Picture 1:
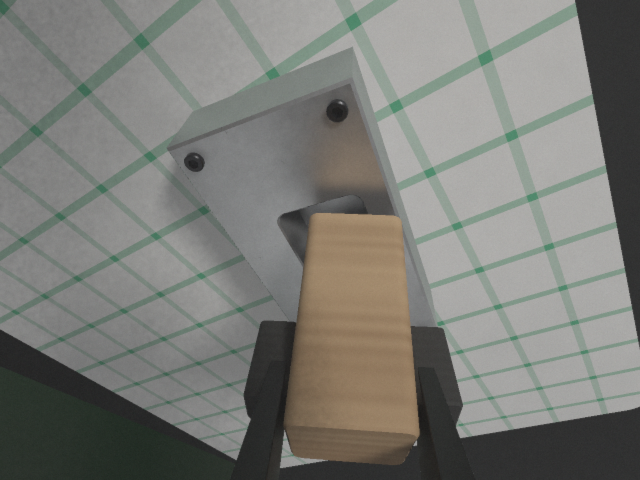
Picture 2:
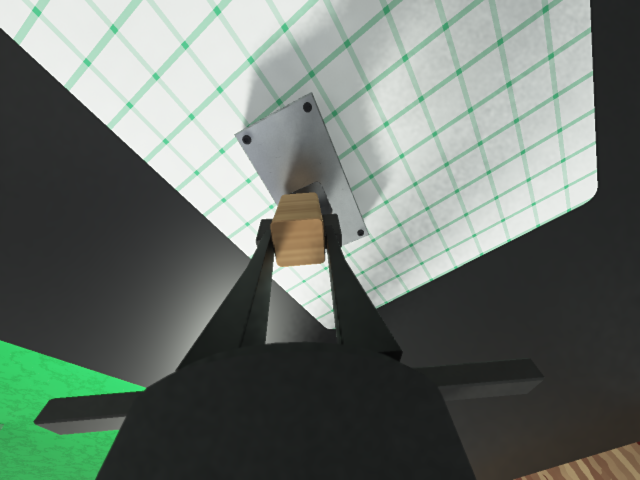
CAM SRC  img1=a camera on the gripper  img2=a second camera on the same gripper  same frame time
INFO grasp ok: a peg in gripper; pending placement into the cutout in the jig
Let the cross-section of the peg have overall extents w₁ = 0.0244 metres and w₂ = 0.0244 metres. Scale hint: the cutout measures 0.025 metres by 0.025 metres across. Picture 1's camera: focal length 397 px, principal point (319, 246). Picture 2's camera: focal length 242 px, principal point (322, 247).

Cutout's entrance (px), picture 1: (331, 238)
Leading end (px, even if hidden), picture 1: (353, 243)
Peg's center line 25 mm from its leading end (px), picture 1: (351, 321)
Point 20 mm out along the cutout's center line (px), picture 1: (327, 288)
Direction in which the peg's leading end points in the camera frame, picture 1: [0.07, -0.76, 0.65]
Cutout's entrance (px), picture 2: (310, 204)
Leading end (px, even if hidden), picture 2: (300, 211)
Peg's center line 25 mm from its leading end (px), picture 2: (300, 223)
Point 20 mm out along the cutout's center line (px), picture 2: (310, 217)
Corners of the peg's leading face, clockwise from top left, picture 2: (281, 195), (316, 192), (319, 226), (285, 228)
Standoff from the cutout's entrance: 5 mm
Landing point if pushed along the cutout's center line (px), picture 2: (300, 208)
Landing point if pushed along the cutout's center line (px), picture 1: (353, 232)
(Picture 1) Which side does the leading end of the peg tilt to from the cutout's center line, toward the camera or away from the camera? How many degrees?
Toward, 7 degrees
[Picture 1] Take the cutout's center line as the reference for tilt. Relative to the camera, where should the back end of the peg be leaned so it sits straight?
Toward the camera
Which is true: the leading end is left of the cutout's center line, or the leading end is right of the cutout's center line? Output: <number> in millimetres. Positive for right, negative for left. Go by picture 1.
7
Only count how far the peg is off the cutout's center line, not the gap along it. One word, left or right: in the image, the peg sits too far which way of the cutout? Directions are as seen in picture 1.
right
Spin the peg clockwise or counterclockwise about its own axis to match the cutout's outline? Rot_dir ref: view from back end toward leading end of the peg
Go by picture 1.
Counterclockwise
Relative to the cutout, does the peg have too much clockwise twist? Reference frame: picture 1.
Yes.
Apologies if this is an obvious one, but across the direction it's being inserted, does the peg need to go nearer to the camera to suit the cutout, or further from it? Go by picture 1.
further
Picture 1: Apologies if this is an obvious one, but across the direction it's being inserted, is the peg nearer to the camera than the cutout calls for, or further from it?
nearer
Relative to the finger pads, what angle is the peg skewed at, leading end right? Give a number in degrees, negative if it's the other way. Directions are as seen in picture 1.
1
